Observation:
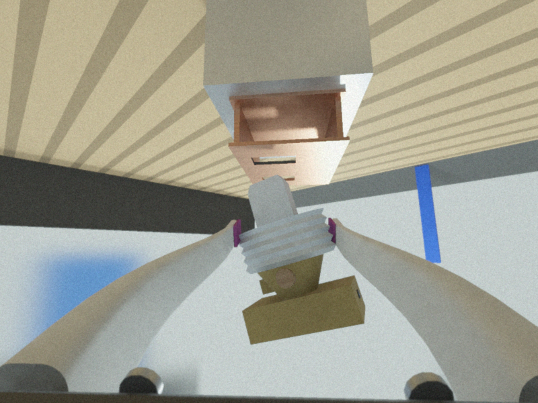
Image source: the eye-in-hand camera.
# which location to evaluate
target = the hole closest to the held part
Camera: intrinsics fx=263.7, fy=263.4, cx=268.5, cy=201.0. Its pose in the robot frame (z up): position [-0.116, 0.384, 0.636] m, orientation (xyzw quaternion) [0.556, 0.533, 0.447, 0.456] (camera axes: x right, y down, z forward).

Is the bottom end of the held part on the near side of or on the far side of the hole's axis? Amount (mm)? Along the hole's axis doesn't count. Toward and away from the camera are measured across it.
far side, 1 mm
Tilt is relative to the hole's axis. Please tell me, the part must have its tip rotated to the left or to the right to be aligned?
To the right.
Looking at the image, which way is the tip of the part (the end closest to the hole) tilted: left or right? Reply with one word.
left
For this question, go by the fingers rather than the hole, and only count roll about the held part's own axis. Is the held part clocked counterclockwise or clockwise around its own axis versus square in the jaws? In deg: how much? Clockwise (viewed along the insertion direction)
counterclockwise, 18°
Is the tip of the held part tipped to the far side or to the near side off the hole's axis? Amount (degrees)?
far side, 1°
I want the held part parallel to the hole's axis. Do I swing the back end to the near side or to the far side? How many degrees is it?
far side, 1°
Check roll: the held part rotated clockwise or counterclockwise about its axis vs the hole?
counterclockwise
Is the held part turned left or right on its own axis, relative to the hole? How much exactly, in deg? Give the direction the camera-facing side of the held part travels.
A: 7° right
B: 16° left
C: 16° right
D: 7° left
B
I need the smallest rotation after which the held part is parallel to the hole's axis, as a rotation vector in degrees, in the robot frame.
[16, 1, 0]
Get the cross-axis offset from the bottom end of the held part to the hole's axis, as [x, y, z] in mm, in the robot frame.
[-1.0, 5.0, 0.0]
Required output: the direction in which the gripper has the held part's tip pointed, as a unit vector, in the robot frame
[0.01, -0.27, -0.96]
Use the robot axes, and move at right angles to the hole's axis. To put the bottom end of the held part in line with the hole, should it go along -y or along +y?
+y
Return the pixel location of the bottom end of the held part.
(265, 181)
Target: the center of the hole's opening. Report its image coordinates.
(274, 160)
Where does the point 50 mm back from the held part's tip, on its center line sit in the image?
(291, 265)
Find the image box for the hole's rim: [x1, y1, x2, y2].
[250, 155, 295, 165]
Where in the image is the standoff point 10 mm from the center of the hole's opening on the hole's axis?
(274, 176)
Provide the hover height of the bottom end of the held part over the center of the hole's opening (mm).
12 mm
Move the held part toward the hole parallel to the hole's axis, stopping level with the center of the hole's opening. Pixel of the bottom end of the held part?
(265, 161)
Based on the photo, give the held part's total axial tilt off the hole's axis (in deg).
16°
